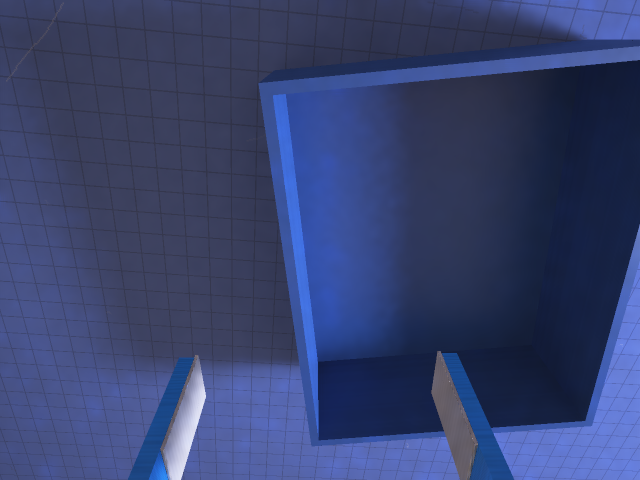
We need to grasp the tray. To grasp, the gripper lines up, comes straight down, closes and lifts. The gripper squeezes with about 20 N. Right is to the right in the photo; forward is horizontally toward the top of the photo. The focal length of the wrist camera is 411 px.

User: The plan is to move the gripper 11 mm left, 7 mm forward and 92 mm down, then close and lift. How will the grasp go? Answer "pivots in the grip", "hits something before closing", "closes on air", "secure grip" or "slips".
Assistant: secure grip

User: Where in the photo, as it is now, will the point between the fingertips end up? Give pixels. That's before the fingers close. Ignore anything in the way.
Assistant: (291, 216)

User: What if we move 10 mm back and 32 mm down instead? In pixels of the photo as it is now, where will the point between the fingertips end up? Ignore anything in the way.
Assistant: (317, 327)
